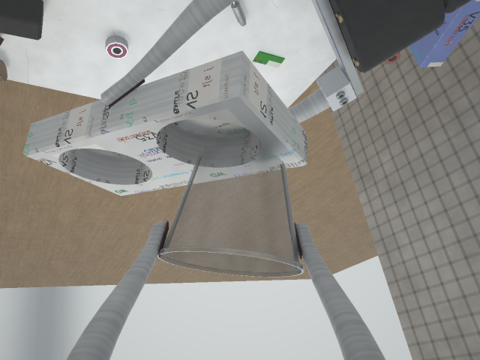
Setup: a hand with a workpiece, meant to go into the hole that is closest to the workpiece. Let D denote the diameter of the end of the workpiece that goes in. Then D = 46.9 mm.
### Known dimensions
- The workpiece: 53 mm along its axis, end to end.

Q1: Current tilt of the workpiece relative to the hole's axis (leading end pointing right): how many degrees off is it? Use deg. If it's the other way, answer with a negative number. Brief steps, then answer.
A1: Leading end at (241, 165)
50 mm back along its center line: (231, 260)
If it were straight, that would be at (235, 260)
The difference has a component of 4.8 px left
At about 2.06 px/mm, that's 4.8 / 2.06 = 2.3 mm
Its tail end leans asin(2.3 / 50) = 3° that way, so its leading end points right
Answer: 3
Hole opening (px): (209, 146)
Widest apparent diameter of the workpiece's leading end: 89 px
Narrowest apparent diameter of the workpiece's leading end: 34 px
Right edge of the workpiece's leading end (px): (284, 170)
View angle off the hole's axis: 64 degrees
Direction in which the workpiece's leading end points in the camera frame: [0.10, -0.94, 0.34]
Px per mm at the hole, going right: 1.9
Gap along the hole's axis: 10.4 mm
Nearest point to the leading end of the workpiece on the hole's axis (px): (208, 163)
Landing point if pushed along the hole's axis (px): (242, 148)
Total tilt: 3 degrees
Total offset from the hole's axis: 17.5 mm
